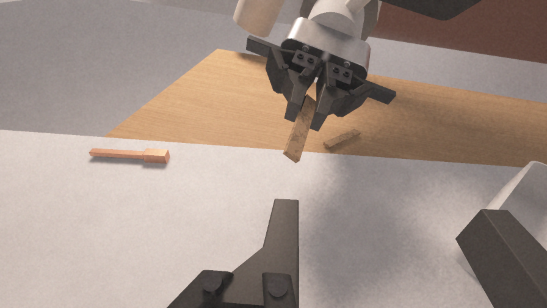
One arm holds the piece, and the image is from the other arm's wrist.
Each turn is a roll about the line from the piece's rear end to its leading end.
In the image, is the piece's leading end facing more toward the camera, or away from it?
toward
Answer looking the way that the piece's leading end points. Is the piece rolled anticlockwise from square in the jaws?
yes
